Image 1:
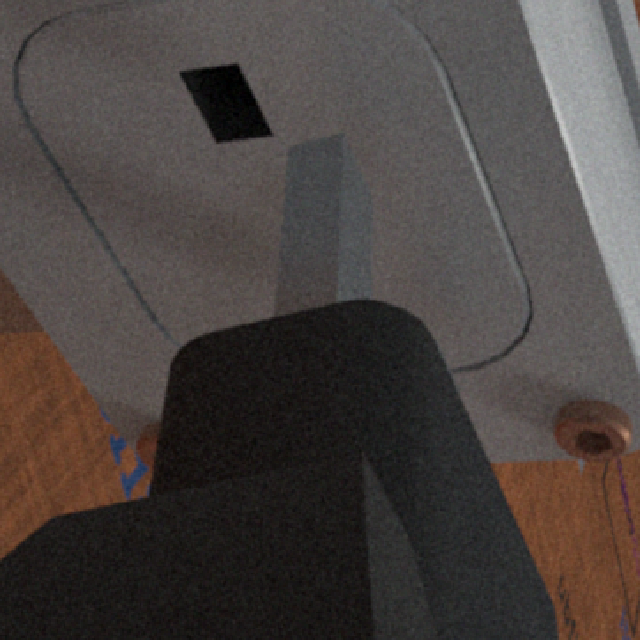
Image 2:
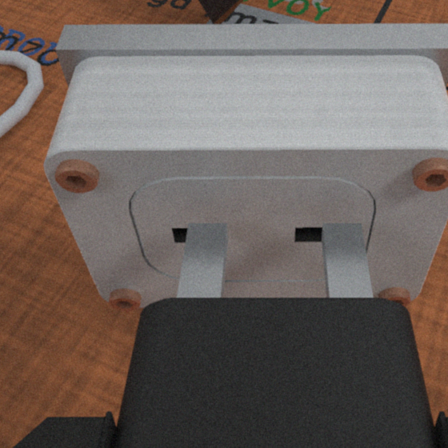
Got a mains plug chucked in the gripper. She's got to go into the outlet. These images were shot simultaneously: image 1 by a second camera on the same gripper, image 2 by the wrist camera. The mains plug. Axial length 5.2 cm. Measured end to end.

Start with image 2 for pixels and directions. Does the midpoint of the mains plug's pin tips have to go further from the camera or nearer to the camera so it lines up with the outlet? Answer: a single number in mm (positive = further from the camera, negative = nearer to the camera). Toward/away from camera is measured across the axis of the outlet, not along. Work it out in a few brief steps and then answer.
Image 2: tip at [274, 229], outlet at [253, 235]
Image 1: tip at [381, 273], outlet at [280, 209]
Let g be the gap along the axis, d the offset away from image 2's camera, and s the offset to the right in image 2
s ≈ 3.7 mm
In image 2 it looks -0.9 mm out along the axis: 0.84 g + 0.55 d - 0.01 s = -0.9
In image 1 it looks 8.6 mm across the axis (right is positive): -0.84 d + 0.55 s = 8.6
Solving: g = 4.1 mm, d = -7.8 mm
=> +7.8
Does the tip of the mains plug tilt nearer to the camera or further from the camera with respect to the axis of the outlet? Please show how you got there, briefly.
If it were straight, the mains plug would be seen about 56° from end-on
It's seen about 46° from end-on
Its back end leans 56 - 46 = 10° nearer to the camera, so its tip points further from the camera
=> further
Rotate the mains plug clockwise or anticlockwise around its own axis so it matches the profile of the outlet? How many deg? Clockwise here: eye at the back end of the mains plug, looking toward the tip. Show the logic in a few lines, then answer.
Across its tip, its midline runs from [189, 229] to [359, 229]
Matched to the outlet, that would run from [189, 229] to [359, 229]
So it's rolled about 0°
=> 0 degrees
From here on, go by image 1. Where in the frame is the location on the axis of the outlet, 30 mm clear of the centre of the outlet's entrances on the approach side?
[165, 563]
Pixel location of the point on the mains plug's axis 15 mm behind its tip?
[380, 437]
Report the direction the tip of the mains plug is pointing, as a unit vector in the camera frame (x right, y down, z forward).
[0.00, -0.60, 0.80]
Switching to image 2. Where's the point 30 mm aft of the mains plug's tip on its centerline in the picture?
[275, 401]
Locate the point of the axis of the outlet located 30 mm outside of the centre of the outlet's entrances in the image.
[250, 407]
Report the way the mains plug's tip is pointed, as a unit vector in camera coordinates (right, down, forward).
[0.00, -0.60, 0.80]
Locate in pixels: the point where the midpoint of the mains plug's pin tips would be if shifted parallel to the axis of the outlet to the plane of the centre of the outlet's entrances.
[274, 209]
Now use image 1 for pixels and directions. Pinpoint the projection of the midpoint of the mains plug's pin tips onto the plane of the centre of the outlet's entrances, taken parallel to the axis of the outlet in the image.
[390, 233]
